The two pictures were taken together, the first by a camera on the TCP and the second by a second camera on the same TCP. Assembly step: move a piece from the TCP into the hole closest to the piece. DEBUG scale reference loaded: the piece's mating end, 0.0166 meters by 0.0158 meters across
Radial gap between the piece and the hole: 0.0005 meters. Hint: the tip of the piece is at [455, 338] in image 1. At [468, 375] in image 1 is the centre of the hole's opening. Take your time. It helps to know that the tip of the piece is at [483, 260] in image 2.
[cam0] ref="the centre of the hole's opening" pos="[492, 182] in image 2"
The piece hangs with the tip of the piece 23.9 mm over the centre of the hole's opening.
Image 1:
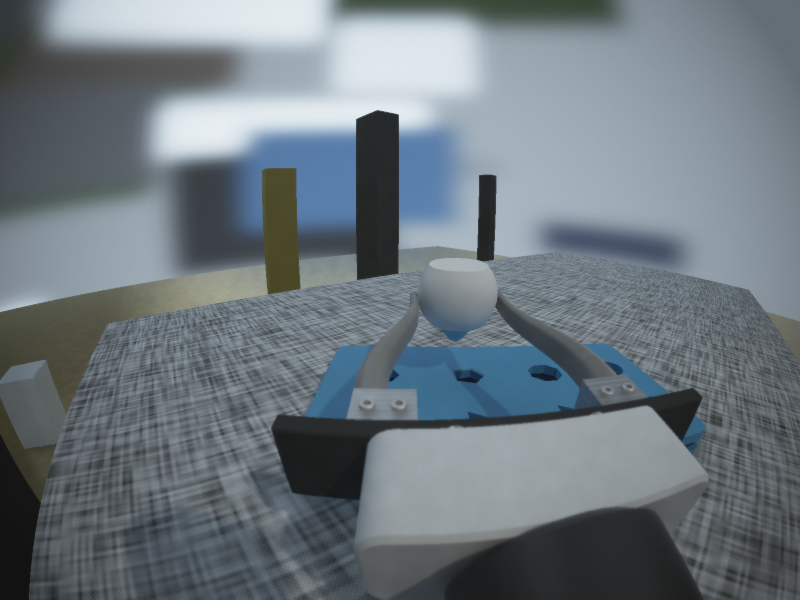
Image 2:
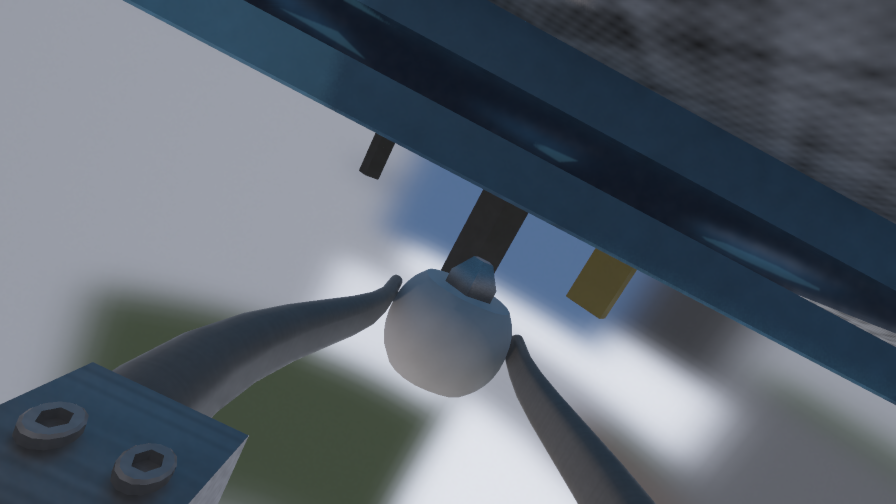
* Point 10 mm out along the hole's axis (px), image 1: [469, 360]
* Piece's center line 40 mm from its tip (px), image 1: [458, 270]
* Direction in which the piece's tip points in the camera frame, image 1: [0.01, 0.94, 0.33]
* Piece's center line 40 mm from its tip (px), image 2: [431, 361]
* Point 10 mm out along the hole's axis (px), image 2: [478, 210]
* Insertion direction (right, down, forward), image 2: [0.45, -0.86, -0.22]
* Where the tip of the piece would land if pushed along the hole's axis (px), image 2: [519, 196]
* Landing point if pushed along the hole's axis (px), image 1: [452, 375]

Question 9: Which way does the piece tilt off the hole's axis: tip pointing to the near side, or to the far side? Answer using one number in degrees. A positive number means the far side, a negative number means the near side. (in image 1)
+4.5

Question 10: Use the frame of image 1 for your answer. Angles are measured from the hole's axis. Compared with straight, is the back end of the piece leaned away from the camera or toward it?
Toward the camera

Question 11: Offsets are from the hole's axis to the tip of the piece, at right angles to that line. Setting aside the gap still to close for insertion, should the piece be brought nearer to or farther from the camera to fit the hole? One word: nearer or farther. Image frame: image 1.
farther

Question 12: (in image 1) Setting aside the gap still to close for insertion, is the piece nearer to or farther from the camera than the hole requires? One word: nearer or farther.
nearer

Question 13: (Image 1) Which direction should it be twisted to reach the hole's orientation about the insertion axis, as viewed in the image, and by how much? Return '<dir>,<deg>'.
counterclockwise,11.9

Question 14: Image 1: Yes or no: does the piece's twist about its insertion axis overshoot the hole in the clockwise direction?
Yes
